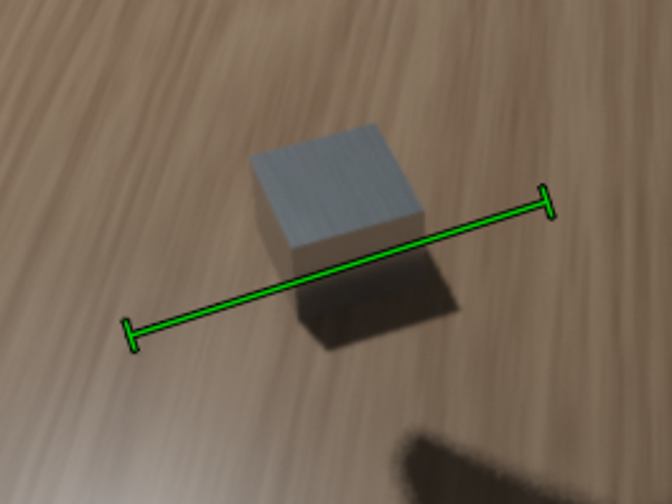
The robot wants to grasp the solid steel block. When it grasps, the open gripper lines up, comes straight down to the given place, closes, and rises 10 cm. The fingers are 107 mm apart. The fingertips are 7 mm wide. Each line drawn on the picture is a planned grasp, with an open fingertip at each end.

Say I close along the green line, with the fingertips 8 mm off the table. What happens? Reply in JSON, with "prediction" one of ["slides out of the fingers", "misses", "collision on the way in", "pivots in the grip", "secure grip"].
{"prediction": "secure grip"}
